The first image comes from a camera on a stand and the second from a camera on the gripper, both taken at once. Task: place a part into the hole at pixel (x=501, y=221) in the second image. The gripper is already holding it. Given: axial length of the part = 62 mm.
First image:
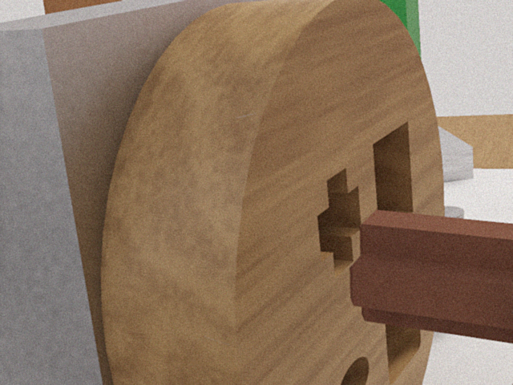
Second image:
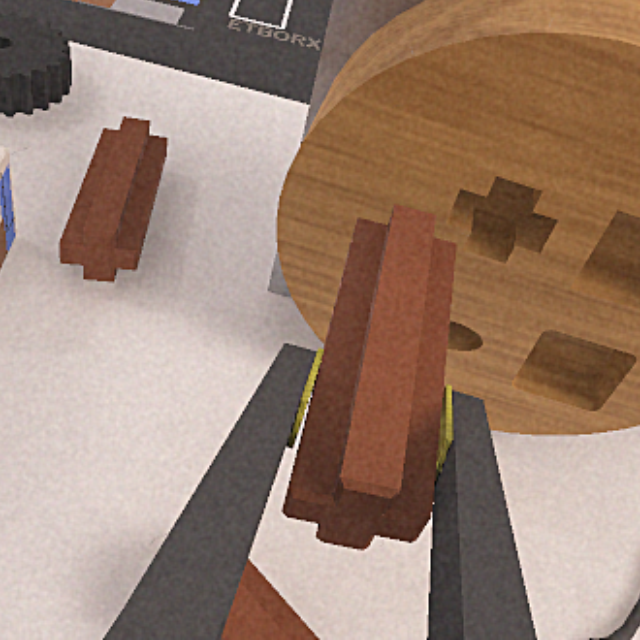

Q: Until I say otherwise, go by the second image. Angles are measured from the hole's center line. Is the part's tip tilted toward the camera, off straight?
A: Yes.

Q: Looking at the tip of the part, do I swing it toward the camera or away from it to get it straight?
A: Away

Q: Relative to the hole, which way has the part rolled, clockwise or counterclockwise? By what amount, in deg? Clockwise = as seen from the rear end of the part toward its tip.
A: Counterclockwise, 0.6 degrees

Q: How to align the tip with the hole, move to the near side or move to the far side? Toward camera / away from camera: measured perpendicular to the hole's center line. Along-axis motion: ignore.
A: Far side

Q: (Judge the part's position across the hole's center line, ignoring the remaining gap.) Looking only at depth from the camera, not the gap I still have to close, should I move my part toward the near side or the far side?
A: Toward the far side.

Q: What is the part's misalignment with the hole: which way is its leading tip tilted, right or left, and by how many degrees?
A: Left, 2.5 degrees

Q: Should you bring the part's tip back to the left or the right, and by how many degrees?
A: The right, 2.5°

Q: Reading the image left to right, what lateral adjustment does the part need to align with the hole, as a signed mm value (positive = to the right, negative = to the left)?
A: +22.0 mm

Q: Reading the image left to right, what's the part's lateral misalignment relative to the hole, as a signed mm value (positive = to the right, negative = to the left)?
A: -22.0 mm
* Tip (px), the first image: [365, 264]
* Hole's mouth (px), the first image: [340, 222]
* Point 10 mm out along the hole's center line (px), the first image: [378, 225]
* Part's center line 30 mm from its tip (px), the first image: [505, 282]
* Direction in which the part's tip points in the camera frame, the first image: [-0.90, -0.09, 0.42]
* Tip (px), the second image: [403, 240]
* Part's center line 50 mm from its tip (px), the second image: [366, 450]
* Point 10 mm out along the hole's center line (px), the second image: [499, 249]
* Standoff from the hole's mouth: 15.6 mm
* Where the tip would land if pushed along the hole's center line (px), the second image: [413, 198]
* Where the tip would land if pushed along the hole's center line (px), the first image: [302, 259]
